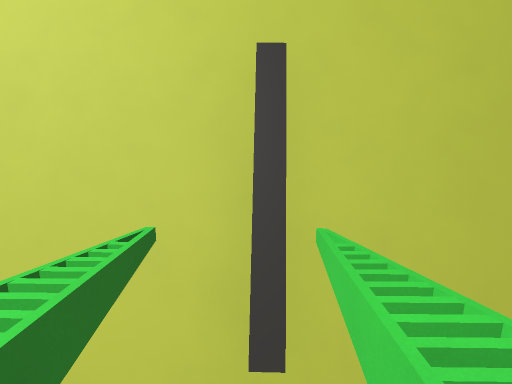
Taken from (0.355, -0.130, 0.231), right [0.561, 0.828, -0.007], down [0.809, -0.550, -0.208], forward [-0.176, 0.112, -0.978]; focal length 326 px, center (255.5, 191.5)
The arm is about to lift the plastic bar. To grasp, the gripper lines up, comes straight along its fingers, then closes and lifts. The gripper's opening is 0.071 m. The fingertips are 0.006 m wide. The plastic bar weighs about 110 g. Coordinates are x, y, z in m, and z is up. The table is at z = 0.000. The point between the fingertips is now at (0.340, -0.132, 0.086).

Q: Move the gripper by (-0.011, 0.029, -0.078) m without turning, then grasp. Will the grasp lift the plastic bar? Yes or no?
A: Yes

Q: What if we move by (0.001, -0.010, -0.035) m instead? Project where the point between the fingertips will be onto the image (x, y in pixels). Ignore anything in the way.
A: (226, 251)

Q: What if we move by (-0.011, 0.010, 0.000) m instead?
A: (241, 202)

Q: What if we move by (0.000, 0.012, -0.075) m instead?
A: (258, 233)

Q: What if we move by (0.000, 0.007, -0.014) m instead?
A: (248, 229)
